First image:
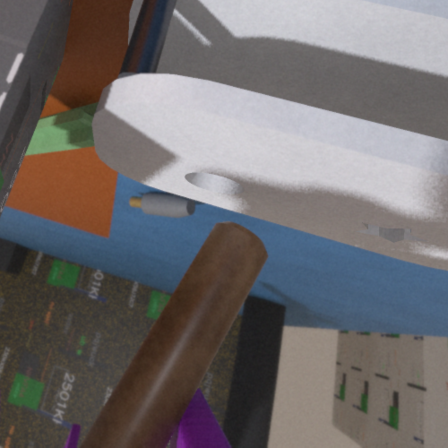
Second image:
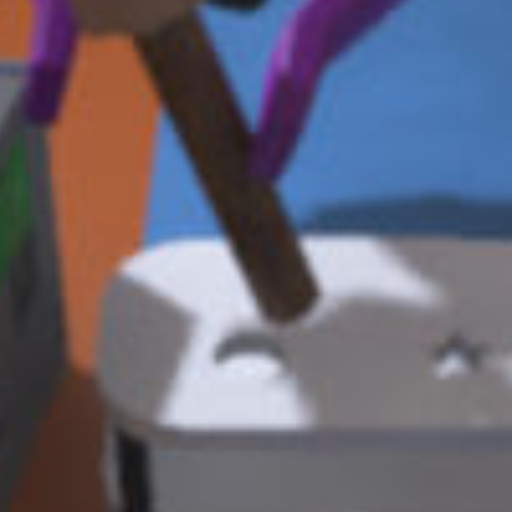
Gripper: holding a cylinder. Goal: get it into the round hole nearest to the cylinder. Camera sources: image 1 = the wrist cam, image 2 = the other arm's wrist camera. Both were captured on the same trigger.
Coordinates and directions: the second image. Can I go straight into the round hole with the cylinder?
Not yet. Swing the cylinder's tail end 19.8° right and 2.9° towards the camera, pivoting on its tip. Shift the cylinder 6 mm left and 2 mm towards the camera. Then push it straight in.
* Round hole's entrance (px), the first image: (213, 183)
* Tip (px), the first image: (244, 234)
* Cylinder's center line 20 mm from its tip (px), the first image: (180, 344)
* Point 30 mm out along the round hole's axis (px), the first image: (176, 369)
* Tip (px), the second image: (292, 307)
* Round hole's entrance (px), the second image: (249, 355)
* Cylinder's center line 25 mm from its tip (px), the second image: (230, 168)
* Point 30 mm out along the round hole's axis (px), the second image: (246, 186)
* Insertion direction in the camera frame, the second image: [0.01, 0.66, 0.75]
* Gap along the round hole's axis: 8 mm
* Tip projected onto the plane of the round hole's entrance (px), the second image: (292, 348)
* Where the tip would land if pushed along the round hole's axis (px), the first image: (251, 191)
